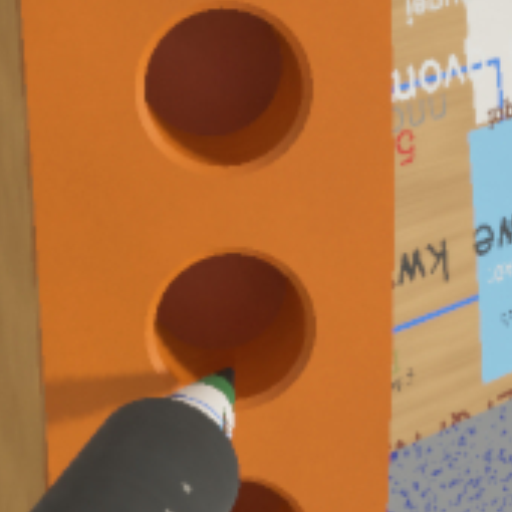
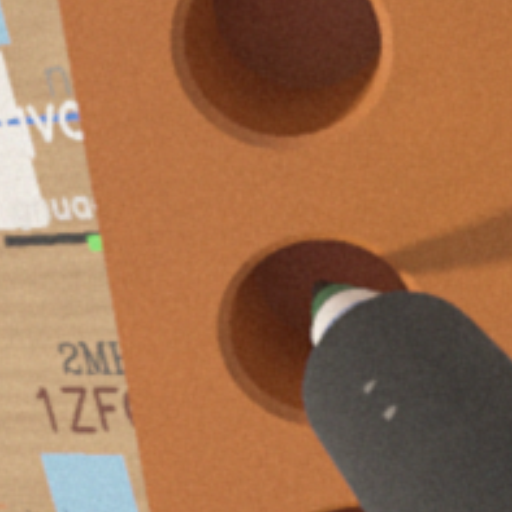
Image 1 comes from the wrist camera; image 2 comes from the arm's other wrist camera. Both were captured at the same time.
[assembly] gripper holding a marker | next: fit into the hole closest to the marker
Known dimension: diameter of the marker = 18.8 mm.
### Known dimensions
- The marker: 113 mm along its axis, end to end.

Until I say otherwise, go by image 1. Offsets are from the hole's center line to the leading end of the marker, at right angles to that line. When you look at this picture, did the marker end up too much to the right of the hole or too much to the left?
left
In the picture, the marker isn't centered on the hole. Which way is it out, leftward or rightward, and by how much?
Leftward, 1.9 mm
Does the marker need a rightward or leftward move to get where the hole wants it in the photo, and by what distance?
Rightward, 1.9 mm
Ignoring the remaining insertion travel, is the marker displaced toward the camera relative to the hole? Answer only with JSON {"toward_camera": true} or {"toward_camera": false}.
{"toward_camera": false}
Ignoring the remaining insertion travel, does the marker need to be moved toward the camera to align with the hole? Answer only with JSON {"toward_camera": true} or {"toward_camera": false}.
{"toward_camera": true}
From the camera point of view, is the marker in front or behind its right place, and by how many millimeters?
Behind, 5.5 mm
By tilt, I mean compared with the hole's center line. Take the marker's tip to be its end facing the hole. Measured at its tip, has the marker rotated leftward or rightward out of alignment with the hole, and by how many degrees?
Rightward, 18°
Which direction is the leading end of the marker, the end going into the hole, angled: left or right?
right
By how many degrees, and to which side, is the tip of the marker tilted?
18° to the right
